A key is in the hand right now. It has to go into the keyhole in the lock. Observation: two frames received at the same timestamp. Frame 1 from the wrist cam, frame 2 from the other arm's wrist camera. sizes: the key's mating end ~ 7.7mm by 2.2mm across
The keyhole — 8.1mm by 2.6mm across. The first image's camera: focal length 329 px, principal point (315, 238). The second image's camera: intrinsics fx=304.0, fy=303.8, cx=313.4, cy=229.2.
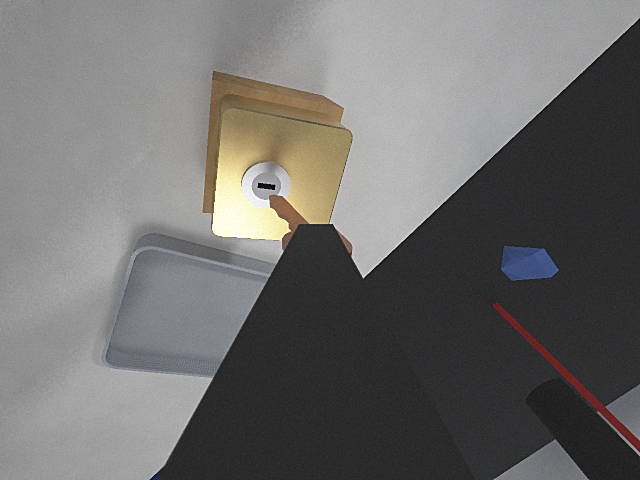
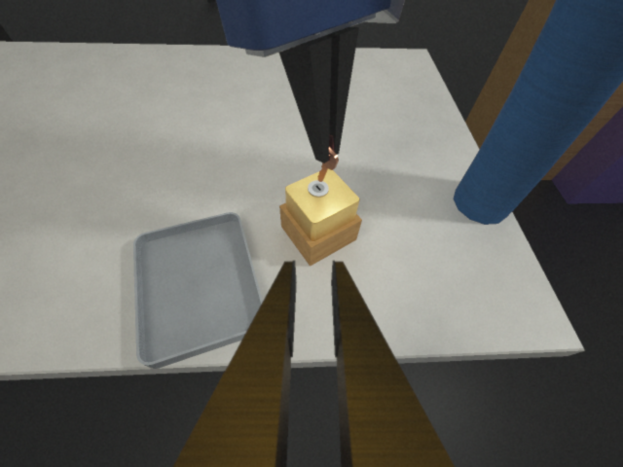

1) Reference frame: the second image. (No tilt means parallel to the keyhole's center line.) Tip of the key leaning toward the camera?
No

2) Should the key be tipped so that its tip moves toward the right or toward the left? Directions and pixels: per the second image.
Its tip should move toward the right.

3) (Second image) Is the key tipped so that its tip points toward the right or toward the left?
Its tip points toward the left.

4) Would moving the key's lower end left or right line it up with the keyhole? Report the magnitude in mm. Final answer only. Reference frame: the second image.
left, 0.4 mm

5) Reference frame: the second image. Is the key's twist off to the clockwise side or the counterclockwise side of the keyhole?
counterclockwise

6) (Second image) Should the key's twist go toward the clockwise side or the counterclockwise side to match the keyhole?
clockwise

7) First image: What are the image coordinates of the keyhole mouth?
(266, 186)

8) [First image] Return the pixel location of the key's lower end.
(271, 197)

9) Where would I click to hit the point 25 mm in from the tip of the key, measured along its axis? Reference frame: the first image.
(296, 224)

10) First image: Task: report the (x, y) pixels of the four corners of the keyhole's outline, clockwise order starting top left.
(258, 182), (275, 184), (274, 190), (257, 187)

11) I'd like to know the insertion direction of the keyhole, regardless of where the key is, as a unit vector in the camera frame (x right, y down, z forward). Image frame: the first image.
[-0.25, -0.52, 0.82]

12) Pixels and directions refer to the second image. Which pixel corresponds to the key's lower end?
(319, 180)

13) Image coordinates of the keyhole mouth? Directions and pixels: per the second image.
(318, 187)

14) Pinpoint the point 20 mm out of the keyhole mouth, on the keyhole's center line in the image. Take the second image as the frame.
(319, 174)

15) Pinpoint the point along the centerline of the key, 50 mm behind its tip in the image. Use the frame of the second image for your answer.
(330, 151)

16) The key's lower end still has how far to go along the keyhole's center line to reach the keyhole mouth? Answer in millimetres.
12.2 mm

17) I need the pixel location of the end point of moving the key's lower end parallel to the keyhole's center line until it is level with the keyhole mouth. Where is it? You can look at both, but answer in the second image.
(318, 188)

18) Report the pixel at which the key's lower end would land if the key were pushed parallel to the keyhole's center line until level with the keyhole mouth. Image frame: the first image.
(268, 186)

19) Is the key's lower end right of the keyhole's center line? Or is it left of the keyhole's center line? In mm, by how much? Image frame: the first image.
right, 0.6 mm
